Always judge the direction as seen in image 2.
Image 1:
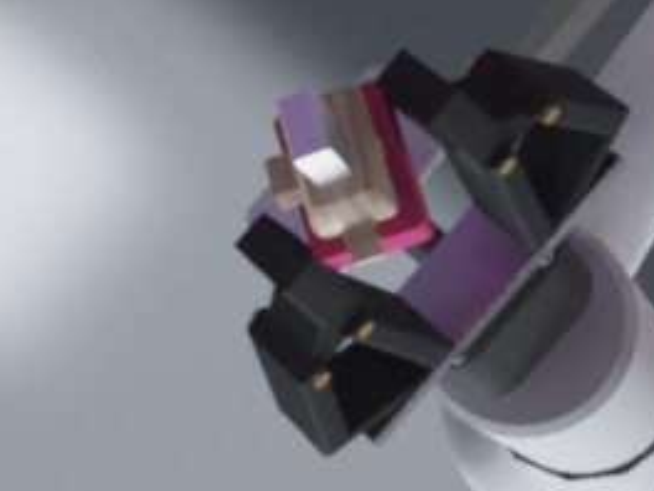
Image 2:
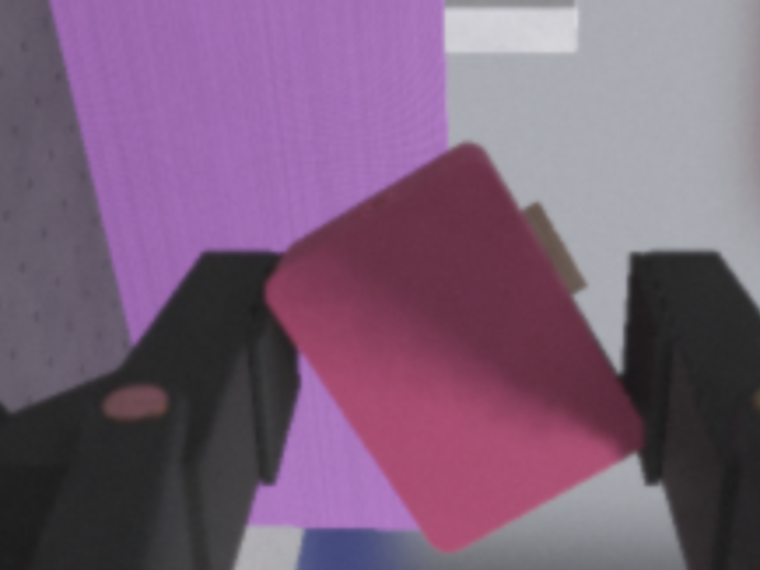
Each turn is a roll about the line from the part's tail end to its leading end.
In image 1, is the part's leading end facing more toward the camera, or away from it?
Toward
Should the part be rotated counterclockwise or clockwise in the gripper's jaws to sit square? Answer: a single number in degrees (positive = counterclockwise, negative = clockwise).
-30.8
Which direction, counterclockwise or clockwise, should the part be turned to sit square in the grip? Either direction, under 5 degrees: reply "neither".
Clockwise
